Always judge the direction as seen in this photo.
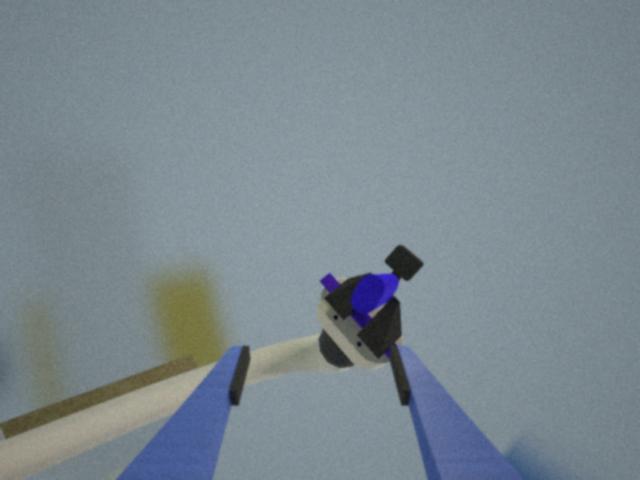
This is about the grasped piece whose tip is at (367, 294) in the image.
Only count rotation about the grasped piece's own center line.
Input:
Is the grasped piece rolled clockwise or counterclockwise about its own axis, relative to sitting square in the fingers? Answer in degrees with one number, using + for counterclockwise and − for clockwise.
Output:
+14
